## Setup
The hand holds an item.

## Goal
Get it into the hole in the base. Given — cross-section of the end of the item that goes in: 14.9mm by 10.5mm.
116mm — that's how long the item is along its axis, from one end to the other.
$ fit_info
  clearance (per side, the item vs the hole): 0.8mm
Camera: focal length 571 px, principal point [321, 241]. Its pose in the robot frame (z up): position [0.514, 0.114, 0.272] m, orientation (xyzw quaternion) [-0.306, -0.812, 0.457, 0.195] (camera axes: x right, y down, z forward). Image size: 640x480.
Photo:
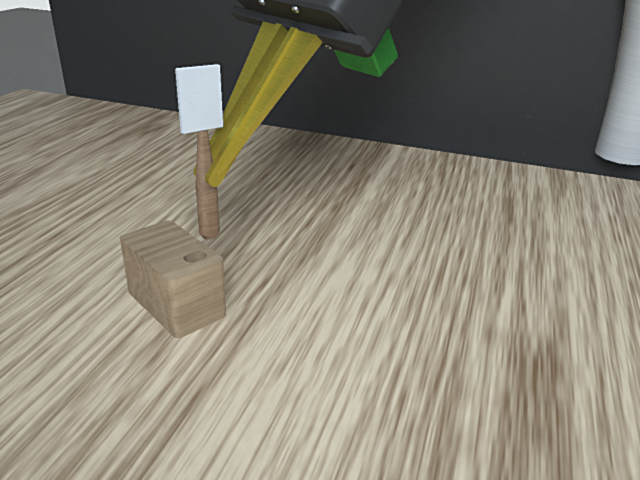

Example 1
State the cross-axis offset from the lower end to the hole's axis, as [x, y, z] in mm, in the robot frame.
[12.0, -1.6, 0.0]
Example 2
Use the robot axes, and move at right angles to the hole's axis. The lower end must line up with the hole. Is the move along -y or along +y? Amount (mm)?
2 mm -y
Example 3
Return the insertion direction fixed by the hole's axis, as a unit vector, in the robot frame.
[0.00, 0.00, -1.00]
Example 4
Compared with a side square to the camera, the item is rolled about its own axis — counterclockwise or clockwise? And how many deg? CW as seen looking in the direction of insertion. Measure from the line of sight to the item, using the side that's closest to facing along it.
31° counterclockwise
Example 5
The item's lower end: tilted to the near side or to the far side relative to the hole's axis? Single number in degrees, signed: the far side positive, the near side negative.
-6
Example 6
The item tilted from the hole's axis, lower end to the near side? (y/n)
yes
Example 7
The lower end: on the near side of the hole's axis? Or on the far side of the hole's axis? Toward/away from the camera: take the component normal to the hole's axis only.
far side
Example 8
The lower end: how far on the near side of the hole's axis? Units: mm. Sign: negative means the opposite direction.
-5
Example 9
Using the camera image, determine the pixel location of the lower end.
[209, 237]
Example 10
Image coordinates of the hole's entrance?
[195, 256]
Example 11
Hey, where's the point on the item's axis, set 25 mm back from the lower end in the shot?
[207, 203]
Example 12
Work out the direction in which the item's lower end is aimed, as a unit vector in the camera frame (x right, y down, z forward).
[-0.02, 0.91, 0.42]
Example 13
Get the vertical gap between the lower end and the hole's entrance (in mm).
12
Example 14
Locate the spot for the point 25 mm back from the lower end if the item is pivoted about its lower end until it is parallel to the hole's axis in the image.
[207, 205]
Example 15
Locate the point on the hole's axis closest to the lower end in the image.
[193, 241]
